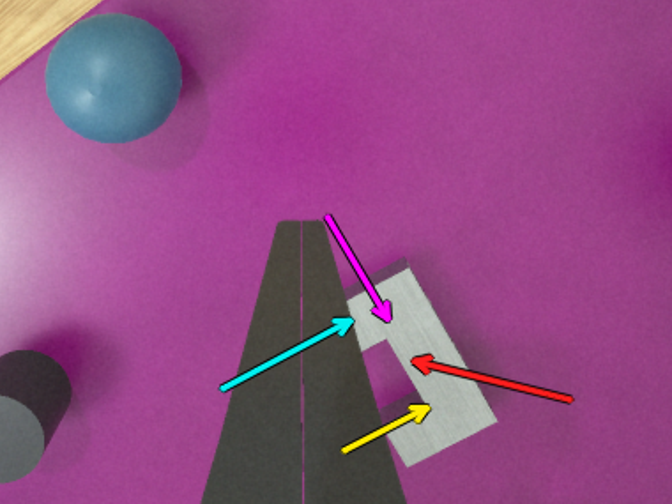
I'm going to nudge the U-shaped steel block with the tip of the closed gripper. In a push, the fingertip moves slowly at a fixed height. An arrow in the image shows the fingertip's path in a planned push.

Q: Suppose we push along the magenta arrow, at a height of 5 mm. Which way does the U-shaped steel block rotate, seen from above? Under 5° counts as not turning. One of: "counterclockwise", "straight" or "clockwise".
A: straight
